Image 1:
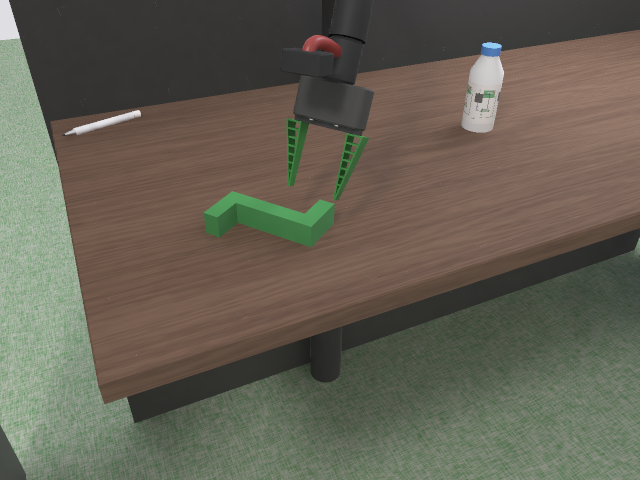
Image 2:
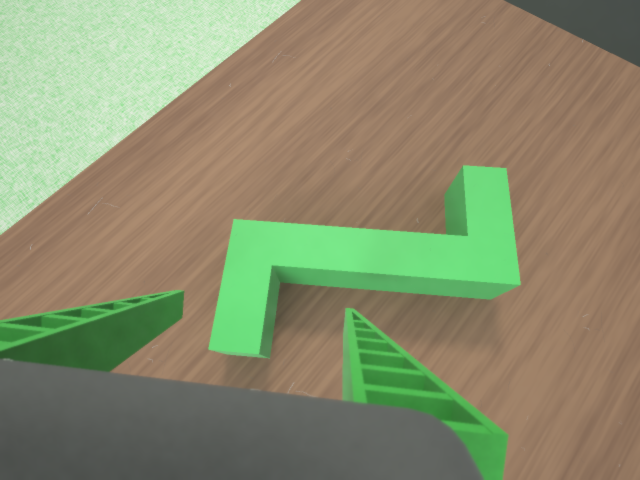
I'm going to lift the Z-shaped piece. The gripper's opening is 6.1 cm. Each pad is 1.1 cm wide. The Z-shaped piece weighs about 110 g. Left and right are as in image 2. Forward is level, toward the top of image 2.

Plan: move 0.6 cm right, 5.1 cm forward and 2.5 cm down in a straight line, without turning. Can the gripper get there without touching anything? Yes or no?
No
